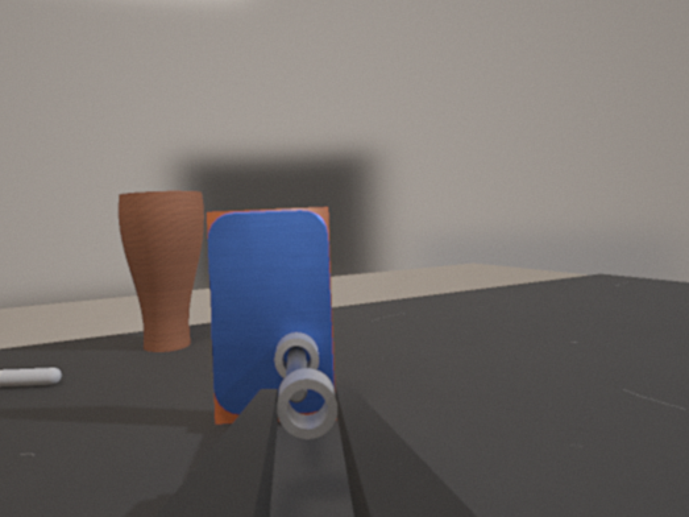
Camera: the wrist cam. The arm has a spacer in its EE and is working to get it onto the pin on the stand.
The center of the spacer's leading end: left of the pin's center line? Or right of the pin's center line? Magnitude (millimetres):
3.6 mm right

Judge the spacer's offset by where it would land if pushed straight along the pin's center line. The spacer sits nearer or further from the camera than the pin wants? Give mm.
Nearer, 1.4 mm.

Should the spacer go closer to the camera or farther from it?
Farther
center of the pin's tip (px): (296, 392)
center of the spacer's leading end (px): (306, 396)
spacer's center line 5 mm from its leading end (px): (307, 402)
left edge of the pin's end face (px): (287, 392)
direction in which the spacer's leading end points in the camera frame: [0.04, 0.00, 1.00]
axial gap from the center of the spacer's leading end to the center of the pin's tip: 6.8 mm
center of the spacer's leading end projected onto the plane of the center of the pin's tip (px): (306, 388)
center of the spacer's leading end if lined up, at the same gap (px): (296, 400)
